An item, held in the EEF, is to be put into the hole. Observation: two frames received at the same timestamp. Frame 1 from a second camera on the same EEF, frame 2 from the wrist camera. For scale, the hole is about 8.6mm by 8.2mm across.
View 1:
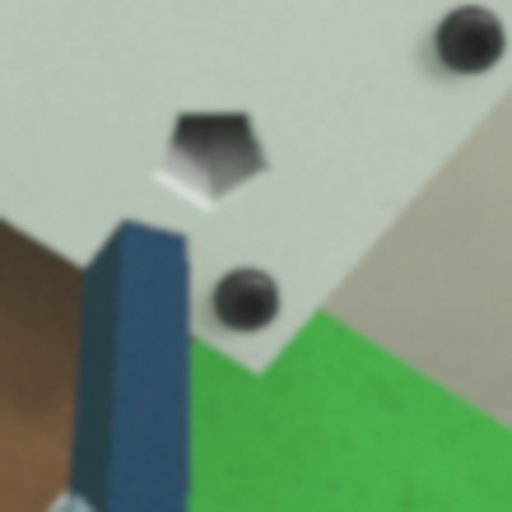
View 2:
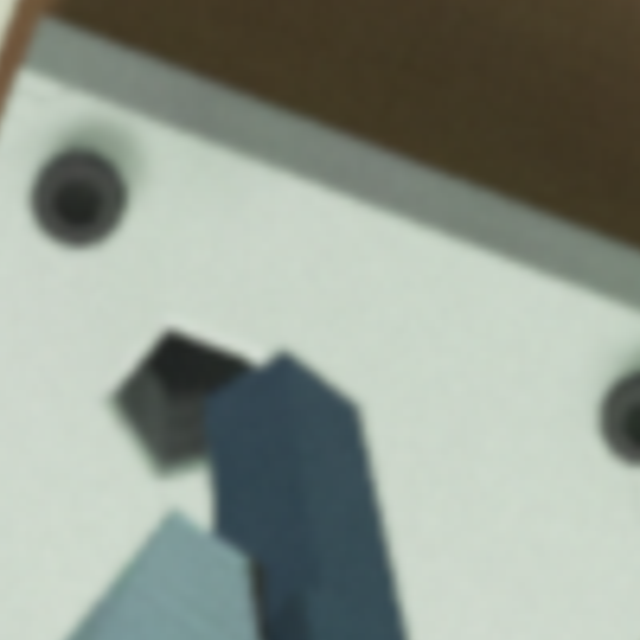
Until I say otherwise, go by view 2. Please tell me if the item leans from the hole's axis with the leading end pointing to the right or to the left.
Left
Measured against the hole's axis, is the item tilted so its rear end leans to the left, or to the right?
Right
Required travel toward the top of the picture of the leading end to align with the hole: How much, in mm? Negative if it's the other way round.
-2.4
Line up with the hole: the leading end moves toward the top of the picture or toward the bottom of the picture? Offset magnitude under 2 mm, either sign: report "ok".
Down
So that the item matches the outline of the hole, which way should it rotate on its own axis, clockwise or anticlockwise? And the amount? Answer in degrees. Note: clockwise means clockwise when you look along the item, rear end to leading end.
17° anticlockwise
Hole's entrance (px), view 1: (212, 157)
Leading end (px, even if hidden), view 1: (142, 261)
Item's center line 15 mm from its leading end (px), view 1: (138, 376)
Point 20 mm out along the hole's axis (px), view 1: (221, 299)
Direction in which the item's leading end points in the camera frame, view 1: [0.01, -0.34, 0.94]
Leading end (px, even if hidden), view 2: (280, 423)
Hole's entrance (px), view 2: (188, 401)
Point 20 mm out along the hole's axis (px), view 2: (179, 503)
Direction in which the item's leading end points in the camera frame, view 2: [-0.05, -0.34, 0.94]
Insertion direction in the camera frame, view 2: [-0.01, -0.33, 0.94]
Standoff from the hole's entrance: 13.3 mm
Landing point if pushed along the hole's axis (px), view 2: (280, 360)
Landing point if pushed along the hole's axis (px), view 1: (141, 169)
